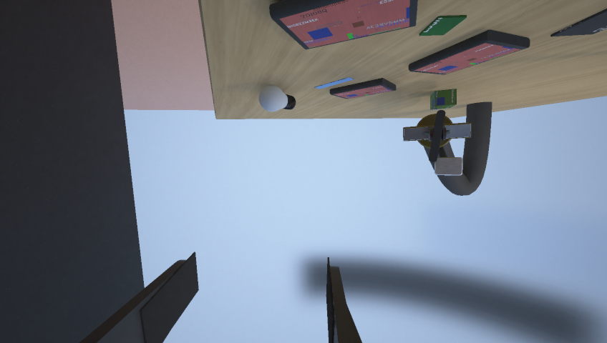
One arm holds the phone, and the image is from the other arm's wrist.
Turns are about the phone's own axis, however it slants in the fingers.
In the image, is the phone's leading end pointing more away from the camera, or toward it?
toward
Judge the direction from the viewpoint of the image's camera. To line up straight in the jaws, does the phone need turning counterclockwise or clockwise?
counterclockwise
